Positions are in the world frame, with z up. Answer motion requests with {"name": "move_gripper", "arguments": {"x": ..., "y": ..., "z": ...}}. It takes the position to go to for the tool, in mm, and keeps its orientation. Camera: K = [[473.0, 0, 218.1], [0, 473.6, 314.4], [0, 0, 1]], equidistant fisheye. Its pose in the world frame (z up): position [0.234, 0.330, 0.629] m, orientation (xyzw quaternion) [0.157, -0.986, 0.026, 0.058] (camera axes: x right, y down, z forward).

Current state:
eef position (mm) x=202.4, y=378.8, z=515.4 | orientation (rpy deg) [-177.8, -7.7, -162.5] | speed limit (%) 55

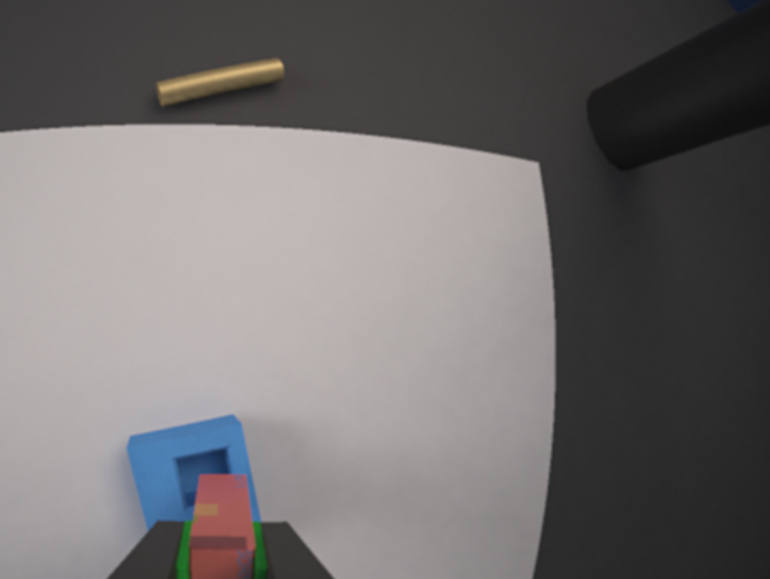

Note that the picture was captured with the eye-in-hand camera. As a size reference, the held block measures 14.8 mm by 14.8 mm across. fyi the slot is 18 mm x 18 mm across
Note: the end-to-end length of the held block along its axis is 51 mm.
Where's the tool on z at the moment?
515.4

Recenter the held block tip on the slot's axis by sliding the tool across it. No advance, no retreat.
{"name": "move_gripper", "arguments": {"x": 207.2, "y": 377.4, "z": 515.4}}

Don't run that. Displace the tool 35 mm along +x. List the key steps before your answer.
Now at x=202.4, y=378.8, z=515.4
Move by x=35.0, y=0.0, z=0.0
x: 202.4 + 35.0 = 237.4
y: 378.8 + 0.0 = 378.8
z: 515.4 + 0.0 = 515.4
So: {"name": "move_gripper", "arguments": {"x": 237.4, "y": 378.8, "z": 515.4}}
